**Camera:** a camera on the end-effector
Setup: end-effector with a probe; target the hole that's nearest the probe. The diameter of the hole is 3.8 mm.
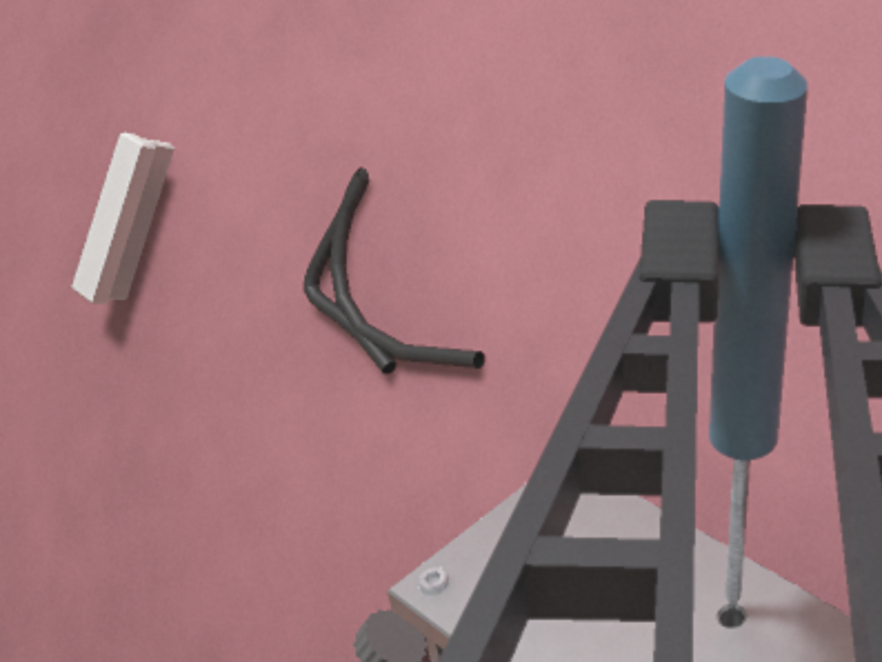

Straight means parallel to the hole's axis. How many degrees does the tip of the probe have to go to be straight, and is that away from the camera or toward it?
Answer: 4°, toward the camera
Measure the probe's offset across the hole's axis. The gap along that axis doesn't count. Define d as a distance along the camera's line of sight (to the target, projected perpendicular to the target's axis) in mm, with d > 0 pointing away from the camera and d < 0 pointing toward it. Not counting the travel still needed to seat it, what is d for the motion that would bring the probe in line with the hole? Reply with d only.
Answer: -0.9
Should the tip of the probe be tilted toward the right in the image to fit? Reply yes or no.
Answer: yes
